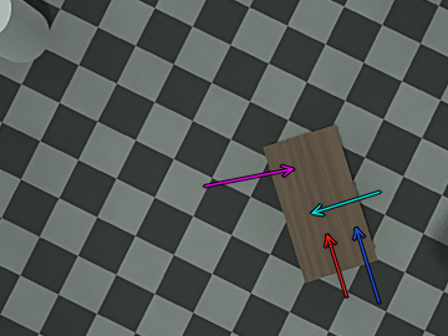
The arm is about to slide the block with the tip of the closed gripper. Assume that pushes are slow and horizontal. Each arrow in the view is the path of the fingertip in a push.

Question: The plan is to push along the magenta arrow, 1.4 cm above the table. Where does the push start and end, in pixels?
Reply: From [204, 186] to [292, 169]

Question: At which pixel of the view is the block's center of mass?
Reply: [318, 203]

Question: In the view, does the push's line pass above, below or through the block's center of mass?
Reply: Above it

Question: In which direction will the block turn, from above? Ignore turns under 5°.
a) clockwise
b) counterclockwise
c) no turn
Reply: a
